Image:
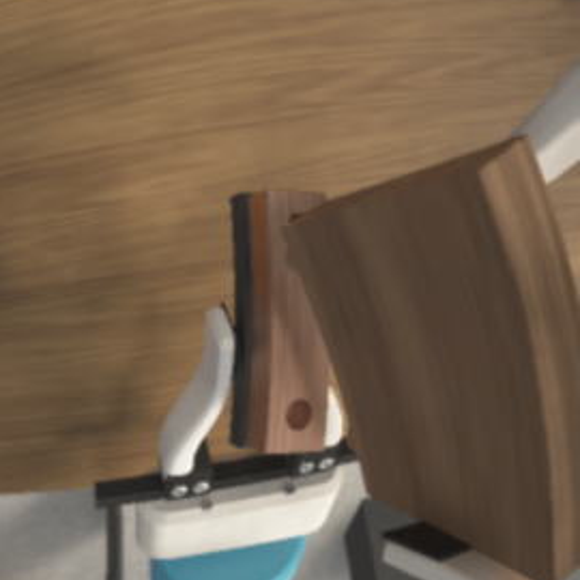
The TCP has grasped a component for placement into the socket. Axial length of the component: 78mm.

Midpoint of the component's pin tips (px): [330, 348]
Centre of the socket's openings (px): [302, 321]
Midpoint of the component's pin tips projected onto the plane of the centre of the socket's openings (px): [311, 346]
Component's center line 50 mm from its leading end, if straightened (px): [458, 363]
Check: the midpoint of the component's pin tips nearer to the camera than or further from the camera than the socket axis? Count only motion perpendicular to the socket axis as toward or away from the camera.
Further
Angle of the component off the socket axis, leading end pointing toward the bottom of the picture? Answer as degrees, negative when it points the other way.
0
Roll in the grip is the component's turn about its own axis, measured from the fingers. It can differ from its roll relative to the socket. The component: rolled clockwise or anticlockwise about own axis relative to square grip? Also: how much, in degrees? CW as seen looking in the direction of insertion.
Anticlockwise, 25 degrees
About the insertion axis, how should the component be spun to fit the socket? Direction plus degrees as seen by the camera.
CW 25°
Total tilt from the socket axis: 0 degrees
